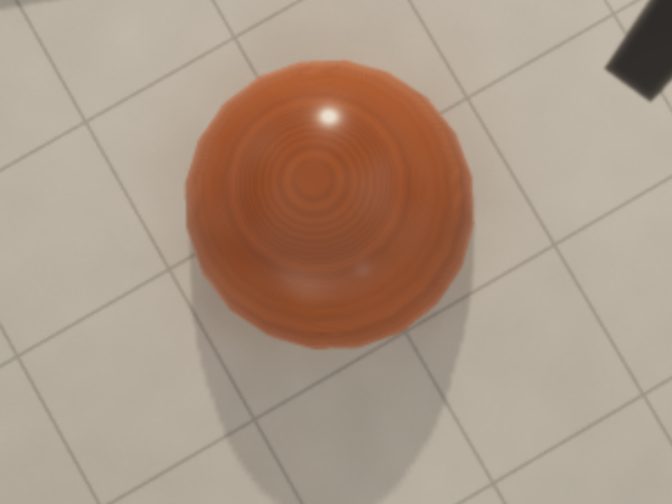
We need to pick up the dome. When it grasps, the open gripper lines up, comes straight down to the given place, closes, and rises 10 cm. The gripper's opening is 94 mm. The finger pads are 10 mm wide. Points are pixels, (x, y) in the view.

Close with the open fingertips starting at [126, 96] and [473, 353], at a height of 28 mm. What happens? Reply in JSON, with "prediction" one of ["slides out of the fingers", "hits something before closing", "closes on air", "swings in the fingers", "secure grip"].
{"prediction": "slides out of the fingers"}
